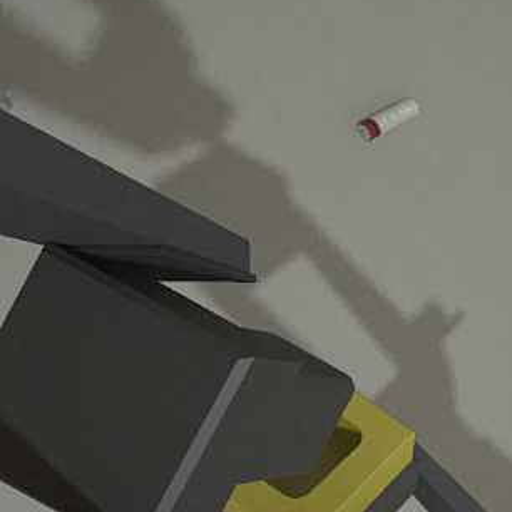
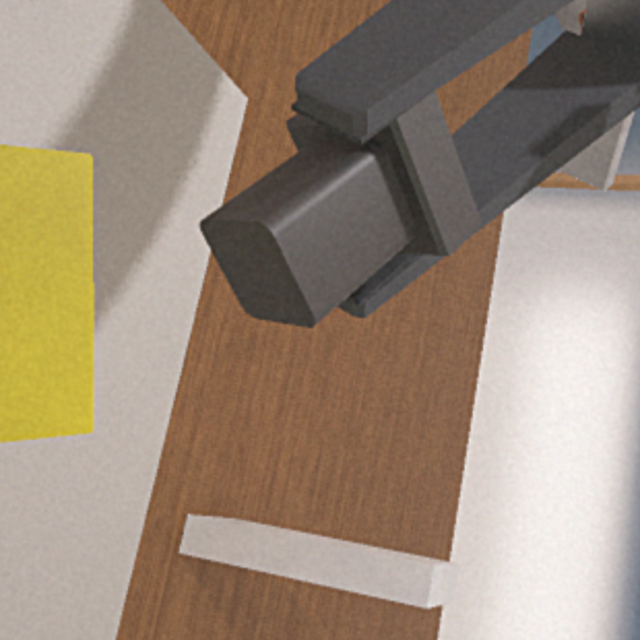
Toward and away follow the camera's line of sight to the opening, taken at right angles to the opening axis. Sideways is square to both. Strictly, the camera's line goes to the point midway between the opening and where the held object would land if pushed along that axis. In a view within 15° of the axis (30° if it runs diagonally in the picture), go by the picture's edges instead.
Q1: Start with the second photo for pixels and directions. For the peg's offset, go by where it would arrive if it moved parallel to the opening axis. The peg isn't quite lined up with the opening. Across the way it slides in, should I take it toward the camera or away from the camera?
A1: away
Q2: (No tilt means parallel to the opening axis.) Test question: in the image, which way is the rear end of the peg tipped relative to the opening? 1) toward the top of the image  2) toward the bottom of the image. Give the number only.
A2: 1
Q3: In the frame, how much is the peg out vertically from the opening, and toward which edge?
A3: 3.4 mm, toward the top edge
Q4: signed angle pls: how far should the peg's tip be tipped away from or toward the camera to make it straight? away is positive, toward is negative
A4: +3°
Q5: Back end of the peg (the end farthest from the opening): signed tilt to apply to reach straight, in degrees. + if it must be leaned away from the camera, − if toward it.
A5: -3°
